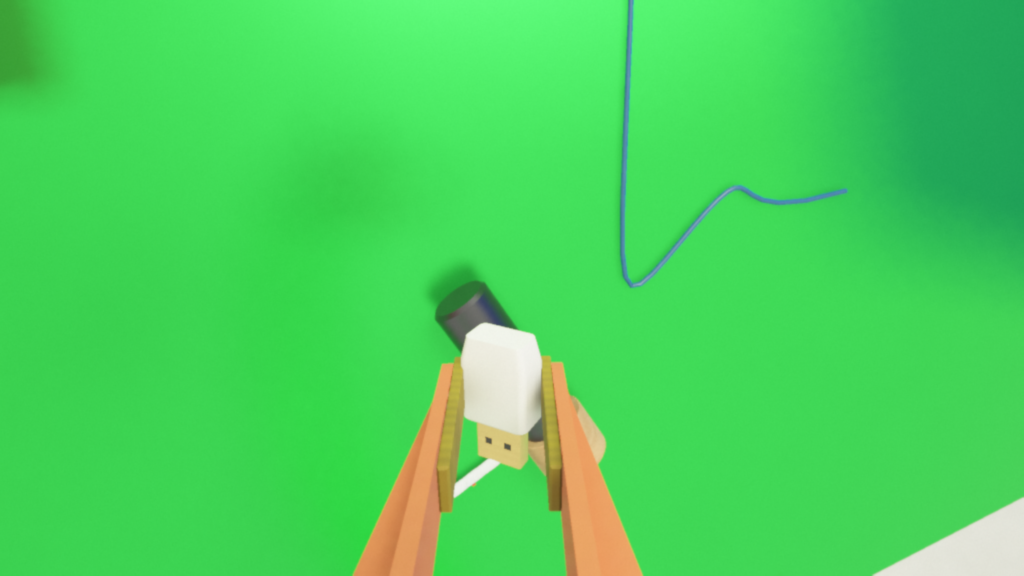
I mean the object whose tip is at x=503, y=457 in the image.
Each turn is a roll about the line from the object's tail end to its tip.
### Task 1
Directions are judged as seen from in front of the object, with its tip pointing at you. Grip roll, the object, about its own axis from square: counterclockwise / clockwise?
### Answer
counterclockwise
